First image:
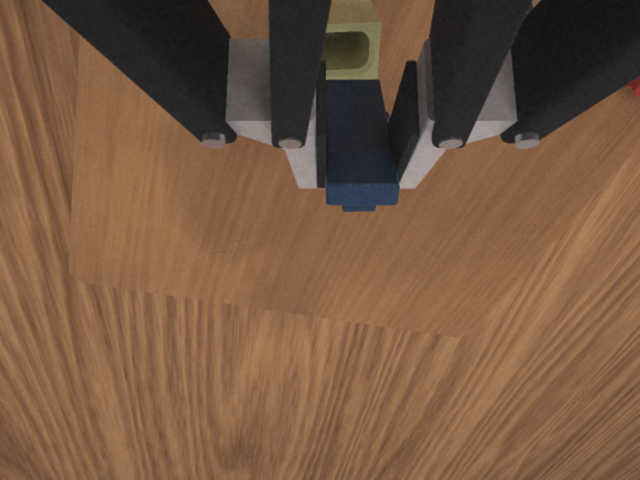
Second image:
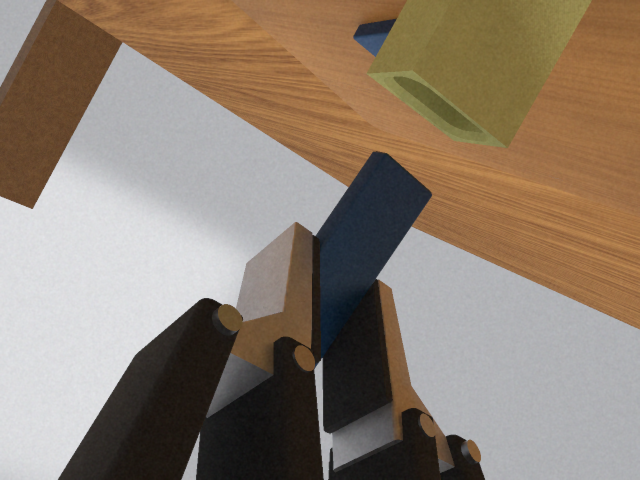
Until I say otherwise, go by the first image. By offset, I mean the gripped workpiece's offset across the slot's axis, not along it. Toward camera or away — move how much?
6 mm toward the camera.

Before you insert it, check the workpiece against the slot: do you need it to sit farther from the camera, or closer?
Closer

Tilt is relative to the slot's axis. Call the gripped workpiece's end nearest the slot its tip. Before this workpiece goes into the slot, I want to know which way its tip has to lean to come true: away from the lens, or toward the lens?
Toward the lens

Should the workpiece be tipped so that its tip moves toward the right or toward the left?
Its tip should move toward the left.

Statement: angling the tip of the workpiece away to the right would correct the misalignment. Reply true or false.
false

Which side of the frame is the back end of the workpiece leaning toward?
Left

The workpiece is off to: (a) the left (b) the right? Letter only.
b
